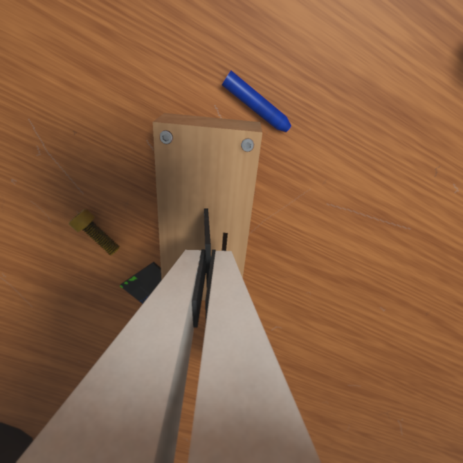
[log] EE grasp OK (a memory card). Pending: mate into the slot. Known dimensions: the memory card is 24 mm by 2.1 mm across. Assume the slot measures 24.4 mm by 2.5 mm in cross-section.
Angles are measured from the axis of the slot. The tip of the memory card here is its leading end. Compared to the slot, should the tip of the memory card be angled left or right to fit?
Right.
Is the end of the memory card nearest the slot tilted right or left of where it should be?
left
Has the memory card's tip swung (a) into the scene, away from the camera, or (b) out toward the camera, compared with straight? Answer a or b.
a
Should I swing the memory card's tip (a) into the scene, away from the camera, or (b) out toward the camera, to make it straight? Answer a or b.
b
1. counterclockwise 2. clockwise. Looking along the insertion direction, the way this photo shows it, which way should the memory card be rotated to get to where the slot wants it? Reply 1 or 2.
2
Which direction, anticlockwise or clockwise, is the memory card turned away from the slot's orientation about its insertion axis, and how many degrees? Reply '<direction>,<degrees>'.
anticlockwise,4
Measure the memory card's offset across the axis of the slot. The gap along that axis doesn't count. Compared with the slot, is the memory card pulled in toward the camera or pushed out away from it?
Pulled in
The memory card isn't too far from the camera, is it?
No, it isn't.
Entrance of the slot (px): x=223, y=252
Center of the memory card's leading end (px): x=206, y=230
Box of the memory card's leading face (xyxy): [203, 208, 209, 250]
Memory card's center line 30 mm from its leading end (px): x=208, y=266
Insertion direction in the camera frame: [0.04, -0.53, 0.85]
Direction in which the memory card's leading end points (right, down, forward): [-0.10, -0.50, 0.86]
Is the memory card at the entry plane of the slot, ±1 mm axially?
Yes
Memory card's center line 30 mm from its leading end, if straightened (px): x=198, y=268
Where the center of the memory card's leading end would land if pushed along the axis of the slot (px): x=206, y=229
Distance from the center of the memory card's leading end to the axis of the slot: 16.0 mm
